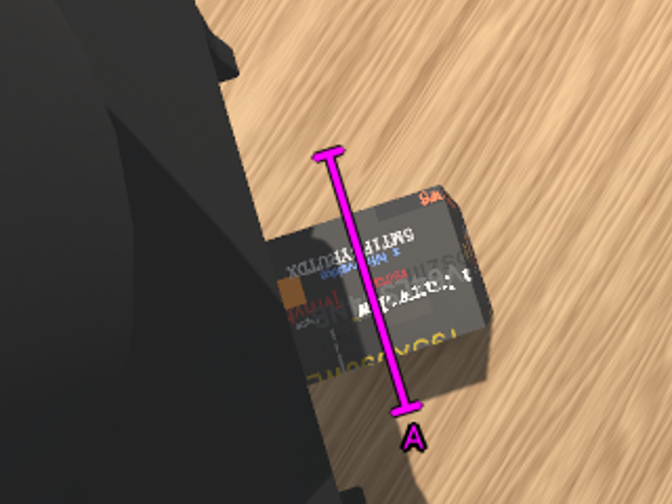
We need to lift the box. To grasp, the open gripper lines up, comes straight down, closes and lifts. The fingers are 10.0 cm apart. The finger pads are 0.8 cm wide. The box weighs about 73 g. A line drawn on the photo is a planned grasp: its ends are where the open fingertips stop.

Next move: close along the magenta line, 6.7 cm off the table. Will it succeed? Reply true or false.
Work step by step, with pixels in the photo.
Open fingertips: (328, 154) and (406, 408)
Way in: clear.
The fingers overlap it by 0.8 cm from their tips.
Width at the pads: 5.4 cm
Once gripped, the pads press on it head-on.
Weight: about 73 g
Center of mass: (390, 284), 0.2 cm horizontally from the middle of where it's gripped
The pads can hold that.
Answer: true
